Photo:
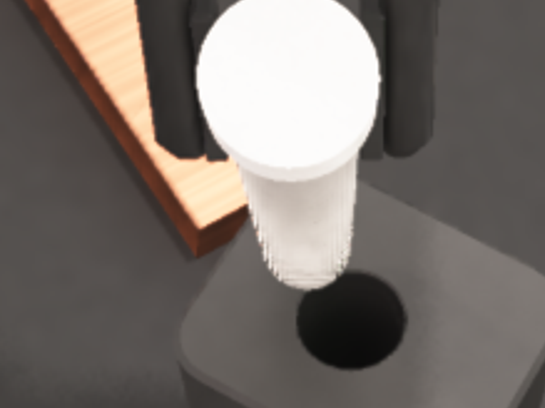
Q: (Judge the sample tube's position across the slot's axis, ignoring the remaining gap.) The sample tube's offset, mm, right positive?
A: -5.9 mm

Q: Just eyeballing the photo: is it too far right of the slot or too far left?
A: It's too far left.

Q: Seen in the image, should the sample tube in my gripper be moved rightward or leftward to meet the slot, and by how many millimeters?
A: Rightward, 5.9 mm

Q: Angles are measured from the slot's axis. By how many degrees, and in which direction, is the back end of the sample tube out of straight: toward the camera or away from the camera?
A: 20°, toward the camera

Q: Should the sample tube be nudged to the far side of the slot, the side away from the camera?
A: No

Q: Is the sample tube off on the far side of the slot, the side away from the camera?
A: Yes
